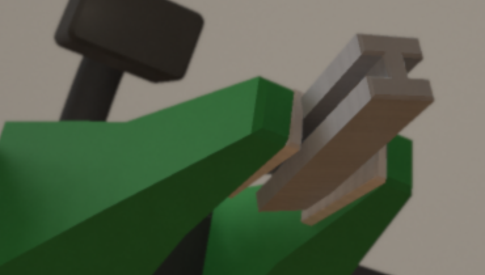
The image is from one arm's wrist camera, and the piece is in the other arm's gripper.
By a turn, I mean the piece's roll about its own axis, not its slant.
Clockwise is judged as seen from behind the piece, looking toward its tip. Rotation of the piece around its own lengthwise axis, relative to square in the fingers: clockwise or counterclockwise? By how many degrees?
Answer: Clockwise, 16°
